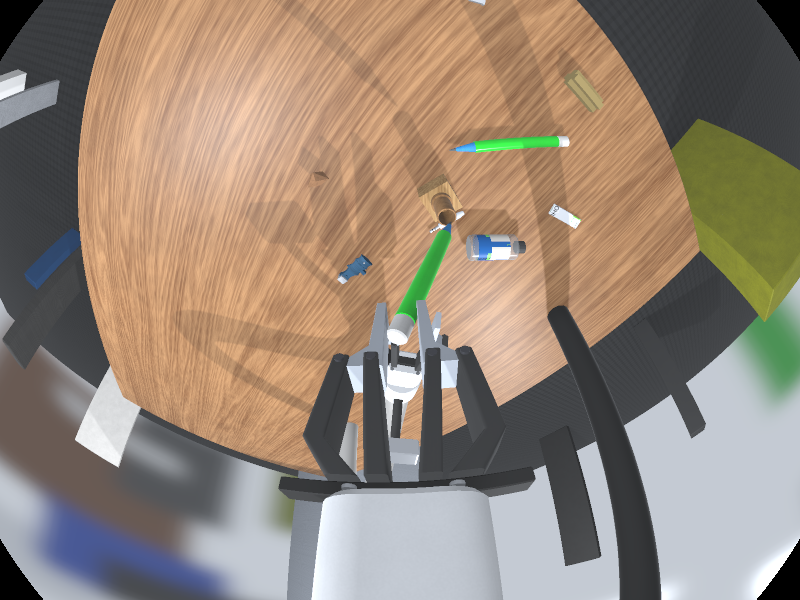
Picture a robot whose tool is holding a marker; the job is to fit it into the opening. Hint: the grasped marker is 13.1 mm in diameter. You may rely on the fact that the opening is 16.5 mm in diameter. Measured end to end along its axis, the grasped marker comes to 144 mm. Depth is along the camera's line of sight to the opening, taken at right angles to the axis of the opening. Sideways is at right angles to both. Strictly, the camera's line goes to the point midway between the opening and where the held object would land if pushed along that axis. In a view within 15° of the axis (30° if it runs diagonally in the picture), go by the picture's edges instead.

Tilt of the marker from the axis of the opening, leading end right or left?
right
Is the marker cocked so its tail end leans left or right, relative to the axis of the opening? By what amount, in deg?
left, 21°
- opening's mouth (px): (447, 217)
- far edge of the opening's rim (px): (449, 224)
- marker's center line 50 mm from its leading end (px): (437, 250)
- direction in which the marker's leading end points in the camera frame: [0.34, -0.65, 0.67]
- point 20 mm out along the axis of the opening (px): (450, 226)
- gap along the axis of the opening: 10.8 mm
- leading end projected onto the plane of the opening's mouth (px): (448, 217)
